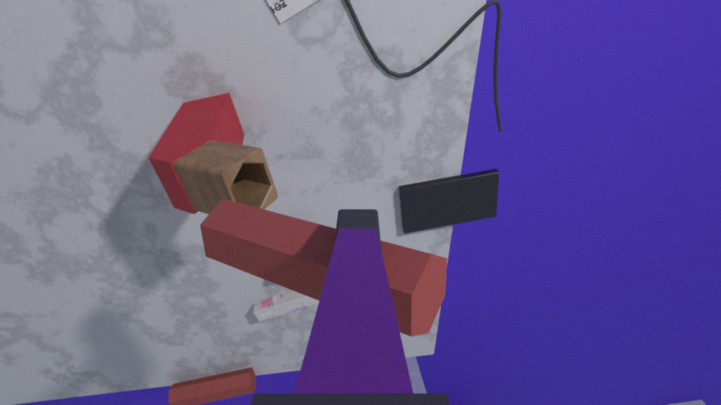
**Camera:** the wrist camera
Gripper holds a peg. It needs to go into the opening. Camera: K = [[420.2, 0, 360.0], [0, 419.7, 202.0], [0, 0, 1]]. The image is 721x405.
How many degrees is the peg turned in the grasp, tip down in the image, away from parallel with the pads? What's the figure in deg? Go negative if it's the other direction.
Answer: 2

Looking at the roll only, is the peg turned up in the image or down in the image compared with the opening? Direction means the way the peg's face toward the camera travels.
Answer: up

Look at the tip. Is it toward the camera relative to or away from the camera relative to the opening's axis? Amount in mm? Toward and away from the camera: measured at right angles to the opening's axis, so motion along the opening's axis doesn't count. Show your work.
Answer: Tip at [227, 229], opening at [252, 186]
Gap along the axis ≈ 39.8 mm
Pushed straight in, it lands at [178, 214]
Its miss has a component of 63.0 px toward the camera
Scale that way ≈ 1.38 px/mm
Offset = 63.0 / 1.38 = 45.7 mm
Final answer: toward, 45.7 mm

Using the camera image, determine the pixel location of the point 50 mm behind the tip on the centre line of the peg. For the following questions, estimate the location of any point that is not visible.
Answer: [305, 255]

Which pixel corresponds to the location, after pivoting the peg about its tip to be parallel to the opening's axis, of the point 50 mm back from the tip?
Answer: [305, 255]
